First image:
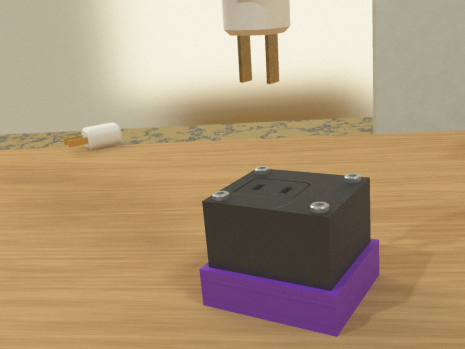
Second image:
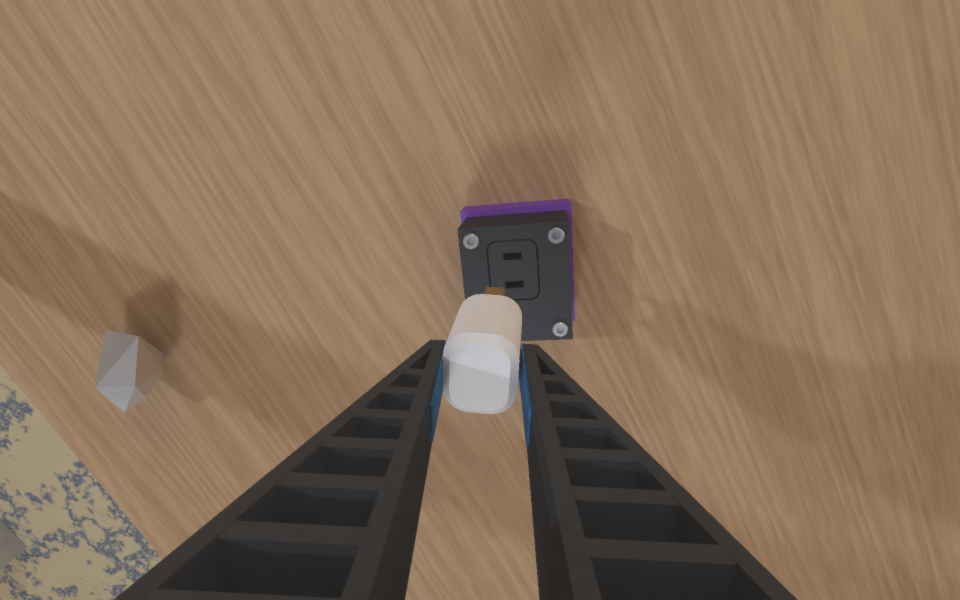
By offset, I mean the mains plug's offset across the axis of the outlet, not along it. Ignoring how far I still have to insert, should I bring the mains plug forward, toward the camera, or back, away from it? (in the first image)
I should bring it back.

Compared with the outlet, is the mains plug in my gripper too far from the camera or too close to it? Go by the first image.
It's too close to the camera.

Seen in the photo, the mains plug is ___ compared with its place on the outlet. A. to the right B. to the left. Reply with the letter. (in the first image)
B

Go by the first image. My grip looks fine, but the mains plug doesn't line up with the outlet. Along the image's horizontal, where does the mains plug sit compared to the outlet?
To the left of it.
